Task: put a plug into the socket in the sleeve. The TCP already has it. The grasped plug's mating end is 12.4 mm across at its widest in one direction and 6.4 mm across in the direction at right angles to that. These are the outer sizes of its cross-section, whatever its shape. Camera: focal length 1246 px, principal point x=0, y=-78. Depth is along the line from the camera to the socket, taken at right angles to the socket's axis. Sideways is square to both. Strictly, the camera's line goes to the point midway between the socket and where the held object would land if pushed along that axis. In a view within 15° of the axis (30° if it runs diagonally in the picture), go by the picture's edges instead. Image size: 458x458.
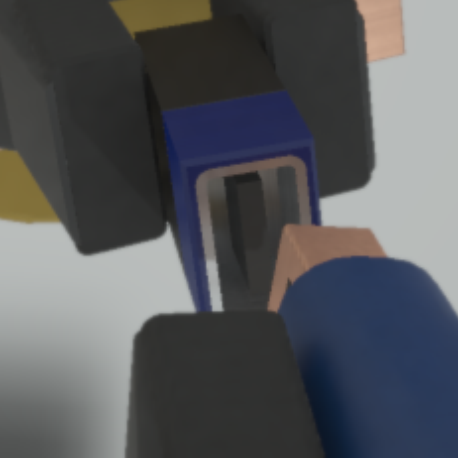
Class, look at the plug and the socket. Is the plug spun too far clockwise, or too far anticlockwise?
clockwise
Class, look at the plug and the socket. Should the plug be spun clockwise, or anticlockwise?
anticlockwise
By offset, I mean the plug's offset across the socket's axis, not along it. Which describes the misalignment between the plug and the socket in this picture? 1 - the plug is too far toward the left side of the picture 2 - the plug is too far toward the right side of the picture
2
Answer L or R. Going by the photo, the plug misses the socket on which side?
R
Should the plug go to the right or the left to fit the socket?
It should go to the left.
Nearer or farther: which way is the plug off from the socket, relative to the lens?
Farther
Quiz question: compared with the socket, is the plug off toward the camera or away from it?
Away from it
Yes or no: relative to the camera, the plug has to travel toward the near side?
Yes
